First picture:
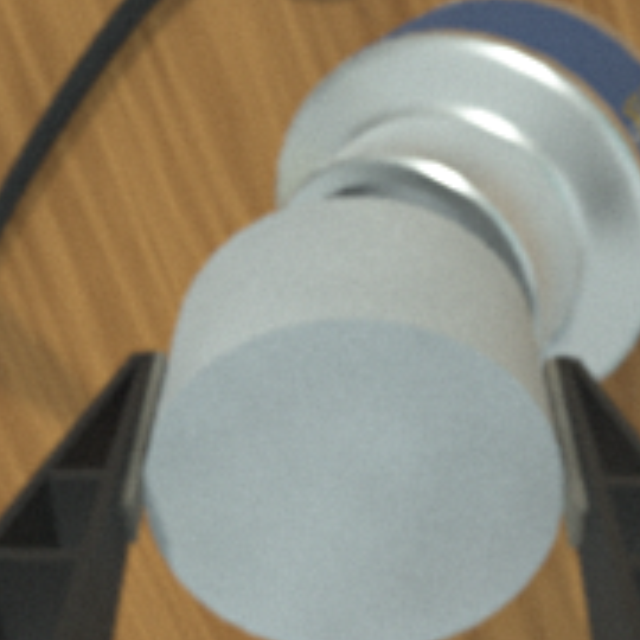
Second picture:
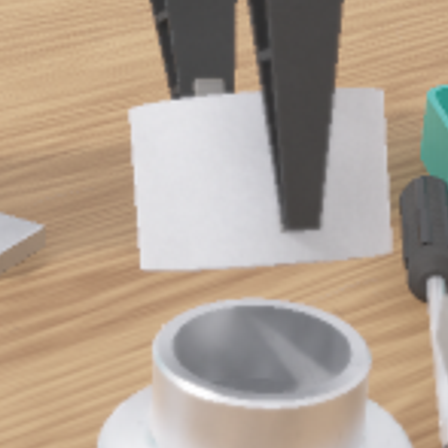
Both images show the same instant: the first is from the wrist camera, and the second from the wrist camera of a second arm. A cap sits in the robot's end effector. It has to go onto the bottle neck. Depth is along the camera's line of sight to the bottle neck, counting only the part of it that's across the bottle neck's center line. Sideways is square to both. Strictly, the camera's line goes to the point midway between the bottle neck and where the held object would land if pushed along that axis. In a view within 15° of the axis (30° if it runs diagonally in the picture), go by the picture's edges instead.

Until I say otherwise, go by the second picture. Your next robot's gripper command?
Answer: Tilt the cap's back end 7 deg to the right and 24 deg toward the viewer, pivoting on its leading end. Shift the cap 0.2 cm toward the viewer. Then push it straight on.
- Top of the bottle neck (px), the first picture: (396, 298)
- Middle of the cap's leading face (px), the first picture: (355, 361)
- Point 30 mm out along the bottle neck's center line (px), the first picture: (292, 405)
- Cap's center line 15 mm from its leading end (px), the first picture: (354, 429)
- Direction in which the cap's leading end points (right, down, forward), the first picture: [-0.02, -0.56, 0.83]
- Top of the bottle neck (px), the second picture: (261, 347)
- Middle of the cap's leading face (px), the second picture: (265, 261)
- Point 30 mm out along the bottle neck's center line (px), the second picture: (270, 198)
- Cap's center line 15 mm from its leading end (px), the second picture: (260, 178)
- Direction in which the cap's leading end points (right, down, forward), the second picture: [0.07, 0.99, 0.11]
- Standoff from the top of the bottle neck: 1.7 cm
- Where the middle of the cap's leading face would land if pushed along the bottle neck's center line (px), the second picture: (261, 341)
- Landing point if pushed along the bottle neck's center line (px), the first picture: (408, 304)
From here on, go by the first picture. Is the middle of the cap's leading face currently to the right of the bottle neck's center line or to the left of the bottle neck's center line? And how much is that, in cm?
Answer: 0.2 cm right
